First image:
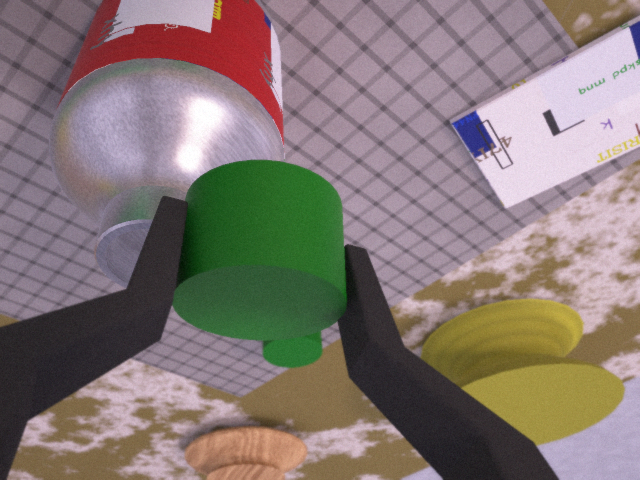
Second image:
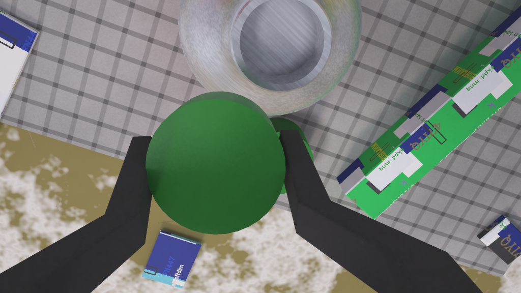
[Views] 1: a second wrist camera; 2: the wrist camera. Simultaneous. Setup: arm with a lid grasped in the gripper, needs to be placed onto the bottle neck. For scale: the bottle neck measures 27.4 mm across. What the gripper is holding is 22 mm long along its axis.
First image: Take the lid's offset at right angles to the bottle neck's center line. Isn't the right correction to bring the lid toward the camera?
No

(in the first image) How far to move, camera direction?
24 mm away from the camera.

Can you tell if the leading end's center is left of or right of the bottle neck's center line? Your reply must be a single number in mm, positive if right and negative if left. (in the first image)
22

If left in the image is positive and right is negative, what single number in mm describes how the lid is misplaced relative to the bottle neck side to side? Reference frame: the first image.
-22 mm

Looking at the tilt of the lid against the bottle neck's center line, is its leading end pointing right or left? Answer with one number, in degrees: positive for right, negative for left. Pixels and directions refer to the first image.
0.9

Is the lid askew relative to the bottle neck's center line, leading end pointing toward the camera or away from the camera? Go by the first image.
Toward

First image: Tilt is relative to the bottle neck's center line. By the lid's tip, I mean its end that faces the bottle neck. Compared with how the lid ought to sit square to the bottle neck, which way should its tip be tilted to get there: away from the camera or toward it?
Away from the camera
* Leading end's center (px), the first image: [264, 209]
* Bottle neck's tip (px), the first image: [155, 261]
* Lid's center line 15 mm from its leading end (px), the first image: [261, 273]
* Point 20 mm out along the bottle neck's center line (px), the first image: [143, 335]
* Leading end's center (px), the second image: [220, 148]
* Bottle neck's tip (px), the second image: [282, 42]
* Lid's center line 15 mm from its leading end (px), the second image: [217, 161]
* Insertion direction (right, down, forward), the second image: [-0.06, -0.37, 0.93]
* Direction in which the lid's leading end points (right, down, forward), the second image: [-0.04, -0.20, 0.98]
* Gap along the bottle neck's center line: 4 mm
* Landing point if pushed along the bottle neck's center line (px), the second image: [220, 143]
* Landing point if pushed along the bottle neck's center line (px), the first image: [264, 196]
